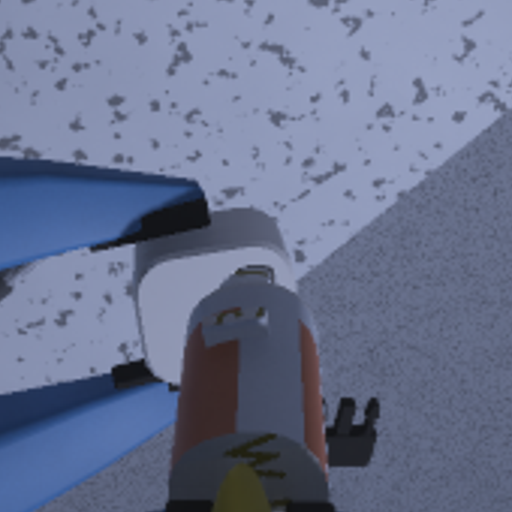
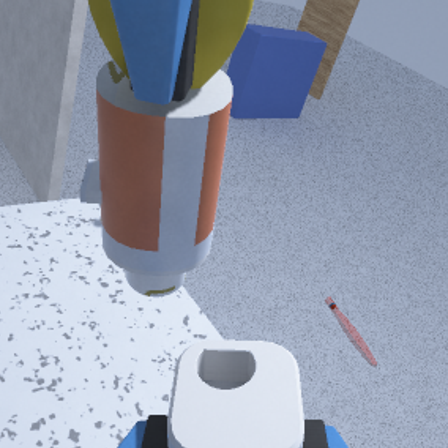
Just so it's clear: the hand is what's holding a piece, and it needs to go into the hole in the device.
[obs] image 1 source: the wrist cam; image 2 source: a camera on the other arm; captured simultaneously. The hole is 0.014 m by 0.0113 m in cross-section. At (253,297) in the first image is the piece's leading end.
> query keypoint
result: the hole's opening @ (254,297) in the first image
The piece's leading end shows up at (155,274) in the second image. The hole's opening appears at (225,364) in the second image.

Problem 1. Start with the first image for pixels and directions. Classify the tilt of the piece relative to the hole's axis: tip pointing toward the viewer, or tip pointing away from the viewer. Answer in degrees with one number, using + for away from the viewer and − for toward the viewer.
-6
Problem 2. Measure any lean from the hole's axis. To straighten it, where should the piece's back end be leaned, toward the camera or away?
It should be leaned toward the camera.
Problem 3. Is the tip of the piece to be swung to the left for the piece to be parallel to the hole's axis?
Yes
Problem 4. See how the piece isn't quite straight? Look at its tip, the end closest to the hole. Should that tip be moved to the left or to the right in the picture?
Left
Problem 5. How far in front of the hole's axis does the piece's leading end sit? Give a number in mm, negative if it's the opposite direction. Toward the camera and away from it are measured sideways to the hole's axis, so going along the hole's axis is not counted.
14.5
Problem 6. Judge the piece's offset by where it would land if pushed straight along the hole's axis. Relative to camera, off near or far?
Near
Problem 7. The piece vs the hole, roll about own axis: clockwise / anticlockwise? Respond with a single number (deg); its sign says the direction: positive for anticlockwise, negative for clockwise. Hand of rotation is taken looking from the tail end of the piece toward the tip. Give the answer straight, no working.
5
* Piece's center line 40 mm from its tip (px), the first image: (249,475)
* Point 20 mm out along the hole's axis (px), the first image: (267,348)
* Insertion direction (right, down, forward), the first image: [-0.13, -0.26, 0.96]
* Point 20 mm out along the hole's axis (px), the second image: (226,299)
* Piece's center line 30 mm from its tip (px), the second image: (162,154)
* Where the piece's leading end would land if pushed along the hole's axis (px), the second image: (163,368)
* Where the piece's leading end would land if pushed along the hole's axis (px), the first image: (237,231)
